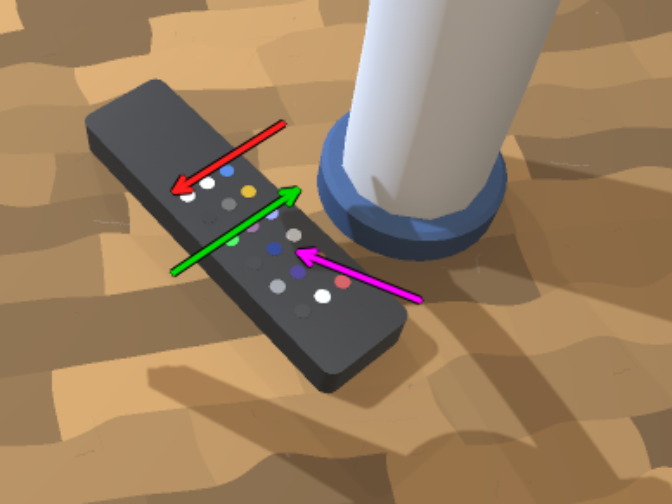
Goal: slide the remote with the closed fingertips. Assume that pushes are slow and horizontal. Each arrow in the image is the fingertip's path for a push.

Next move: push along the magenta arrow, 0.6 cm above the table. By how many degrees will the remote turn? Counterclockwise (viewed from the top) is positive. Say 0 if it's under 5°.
-11
